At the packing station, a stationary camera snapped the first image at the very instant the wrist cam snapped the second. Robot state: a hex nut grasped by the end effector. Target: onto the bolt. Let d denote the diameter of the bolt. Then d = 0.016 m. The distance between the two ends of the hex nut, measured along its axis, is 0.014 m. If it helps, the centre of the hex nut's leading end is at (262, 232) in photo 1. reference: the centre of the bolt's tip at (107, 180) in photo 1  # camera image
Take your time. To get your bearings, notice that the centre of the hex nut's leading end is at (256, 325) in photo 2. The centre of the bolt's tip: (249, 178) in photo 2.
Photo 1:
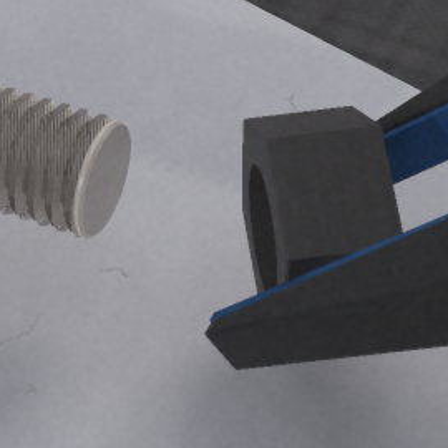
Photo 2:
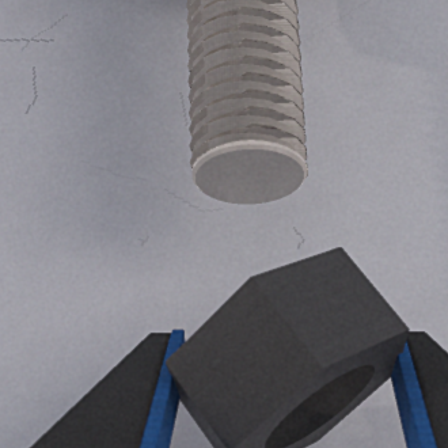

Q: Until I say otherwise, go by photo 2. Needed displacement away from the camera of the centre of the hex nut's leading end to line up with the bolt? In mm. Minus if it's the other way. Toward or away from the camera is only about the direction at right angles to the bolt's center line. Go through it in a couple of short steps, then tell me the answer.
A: Photo 2: leading end at (256, 325), bolt at (249, 178)
Photo 1: leading end at (262, 232), bolt at (107, 180)
Let g be the gap along the axis, d the offset away from photo 2's camera, and s the offset to the right in photo 2
s ≈ 0.1 mm
In photo 2 it looks 18.3 mm out along the axis: 0.87 g + 0.49 d = 18.3
In photo 1 it looks 0.6 mm across the axis (down is positive): 0.73 d - 0.68 s = 0.6
Solving: g = 20.5 mm, d = 0.9 mm
=> -0.9
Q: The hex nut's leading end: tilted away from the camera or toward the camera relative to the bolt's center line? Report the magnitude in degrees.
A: away, 3°
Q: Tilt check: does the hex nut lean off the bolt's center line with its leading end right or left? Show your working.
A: Leading end at (256, 325)
10 mm back along its center line: (303, 386)
If it were straight, that would be at (260, 401)
The difference has a component of 43.7 px right
At about 8.1 px/mm, that's 43.7 / 8.1 = 5.4 mm
Its rear end leans asin(5.4 / 10) = 33° that way, so its leading end points left
=> left
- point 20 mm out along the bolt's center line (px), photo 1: (258, 225)
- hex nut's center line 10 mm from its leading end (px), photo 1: (344, 222)
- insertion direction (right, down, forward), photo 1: [-0.88, -0.27, 0.40]
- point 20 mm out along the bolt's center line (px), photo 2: (255, 319)
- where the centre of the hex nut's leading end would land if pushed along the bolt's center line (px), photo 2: (250, 181)
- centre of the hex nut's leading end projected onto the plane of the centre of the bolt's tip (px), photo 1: (107, 185)
